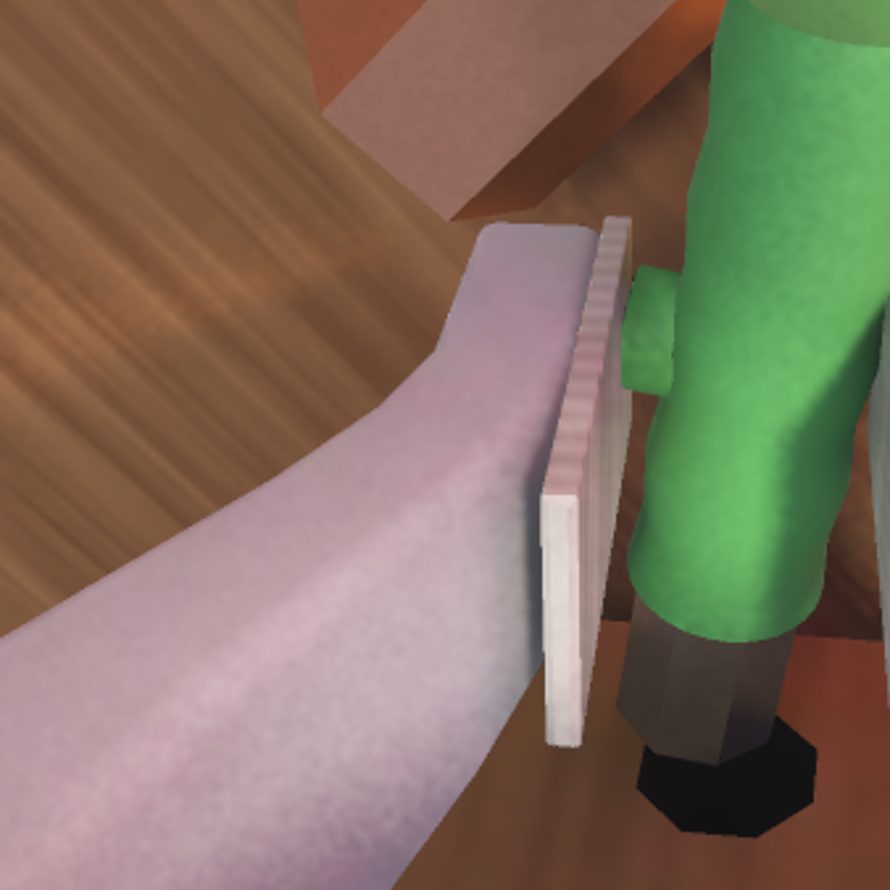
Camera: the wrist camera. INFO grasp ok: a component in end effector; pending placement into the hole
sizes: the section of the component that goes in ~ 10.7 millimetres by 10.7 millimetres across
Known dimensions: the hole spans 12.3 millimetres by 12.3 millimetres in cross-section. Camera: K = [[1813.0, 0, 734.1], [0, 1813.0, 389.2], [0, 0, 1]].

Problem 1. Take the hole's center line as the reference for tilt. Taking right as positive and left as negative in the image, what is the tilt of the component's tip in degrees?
-8°
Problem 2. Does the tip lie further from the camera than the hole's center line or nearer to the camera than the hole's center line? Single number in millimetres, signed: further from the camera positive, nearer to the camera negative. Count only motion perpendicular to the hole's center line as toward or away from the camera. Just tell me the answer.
1.3
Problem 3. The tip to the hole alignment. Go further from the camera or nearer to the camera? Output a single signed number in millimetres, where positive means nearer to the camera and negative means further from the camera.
1.3
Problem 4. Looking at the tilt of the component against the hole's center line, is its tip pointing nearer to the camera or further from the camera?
further
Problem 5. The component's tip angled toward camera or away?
away
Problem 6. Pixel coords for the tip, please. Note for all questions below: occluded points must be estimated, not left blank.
[696, 706]
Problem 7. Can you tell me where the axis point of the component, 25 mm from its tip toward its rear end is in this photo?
[756, 420]
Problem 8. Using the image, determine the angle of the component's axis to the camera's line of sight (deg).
45 deg
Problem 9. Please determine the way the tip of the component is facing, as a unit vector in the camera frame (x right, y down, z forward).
[-0.16, 0.80, 0.57]
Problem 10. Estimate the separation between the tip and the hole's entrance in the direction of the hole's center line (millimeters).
4.7 mm
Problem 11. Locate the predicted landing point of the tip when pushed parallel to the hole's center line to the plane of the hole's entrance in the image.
[696, 755]
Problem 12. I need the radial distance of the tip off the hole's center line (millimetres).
2.6 mm
